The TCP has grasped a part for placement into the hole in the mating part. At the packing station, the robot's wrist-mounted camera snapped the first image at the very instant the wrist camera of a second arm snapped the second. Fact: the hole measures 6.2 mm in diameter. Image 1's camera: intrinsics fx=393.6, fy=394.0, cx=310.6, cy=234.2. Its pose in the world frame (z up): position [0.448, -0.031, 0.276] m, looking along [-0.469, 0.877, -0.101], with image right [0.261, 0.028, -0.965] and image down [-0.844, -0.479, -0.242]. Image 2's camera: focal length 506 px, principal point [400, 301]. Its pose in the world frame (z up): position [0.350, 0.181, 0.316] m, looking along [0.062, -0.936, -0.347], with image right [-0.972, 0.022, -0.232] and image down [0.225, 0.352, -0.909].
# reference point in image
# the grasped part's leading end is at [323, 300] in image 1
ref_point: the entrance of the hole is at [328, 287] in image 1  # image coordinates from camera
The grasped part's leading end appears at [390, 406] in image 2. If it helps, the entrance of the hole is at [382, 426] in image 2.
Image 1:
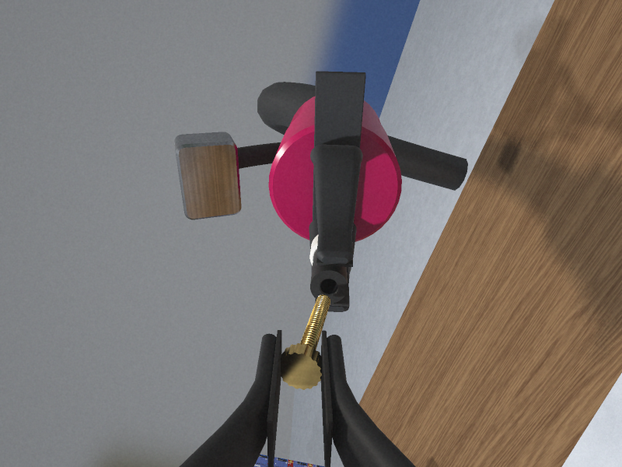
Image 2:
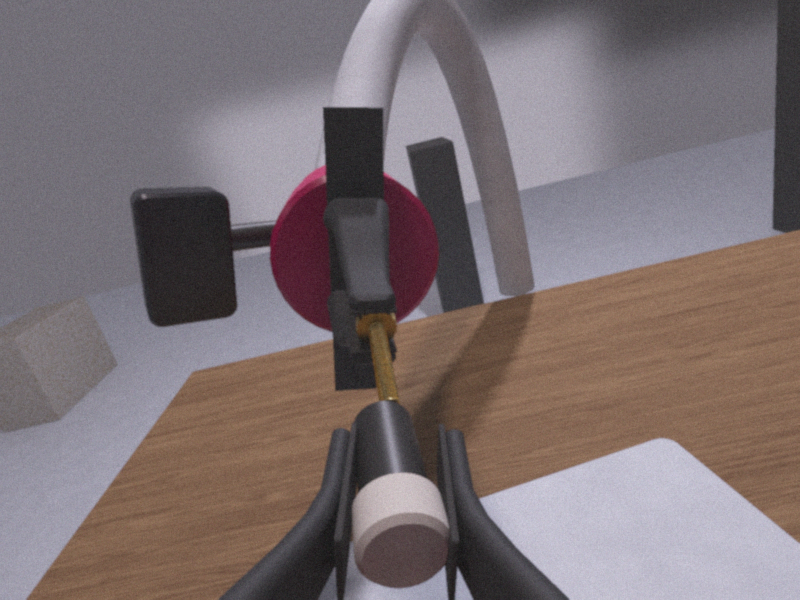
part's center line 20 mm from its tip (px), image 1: [312, 334]
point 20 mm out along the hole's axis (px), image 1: [328, 319]
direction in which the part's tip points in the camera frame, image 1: [0.21, -0.36, 0.91]
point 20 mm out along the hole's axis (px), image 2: [374, 380]
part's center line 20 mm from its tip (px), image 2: [381, 355]
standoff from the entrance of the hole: 5.2 mm
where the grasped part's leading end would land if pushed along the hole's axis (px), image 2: [392, 419]
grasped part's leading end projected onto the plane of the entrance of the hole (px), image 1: [324, 292]

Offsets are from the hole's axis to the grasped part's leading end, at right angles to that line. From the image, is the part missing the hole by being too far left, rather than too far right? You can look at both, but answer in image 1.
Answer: Yes

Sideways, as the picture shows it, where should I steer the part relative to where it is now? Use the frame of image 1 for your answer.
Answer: Further right

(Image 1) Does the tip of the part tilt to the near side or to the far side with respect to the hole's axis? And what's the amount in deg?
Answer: 0°

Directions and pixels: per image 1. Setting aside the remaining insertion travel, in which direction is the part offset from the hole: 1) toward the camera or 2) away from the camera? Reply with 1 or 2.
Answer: 2

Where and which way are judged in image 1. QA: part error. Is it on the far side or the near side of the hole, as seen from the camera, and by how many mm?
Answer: Far side, 2.3 mm

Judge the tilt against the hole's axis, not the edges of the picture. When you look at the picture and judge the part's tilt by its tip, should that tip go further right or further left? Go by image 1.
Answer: The tip should go further left.

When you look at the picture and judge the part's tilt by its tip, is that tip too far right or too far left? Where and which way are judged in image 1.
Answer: The tip is too far right.
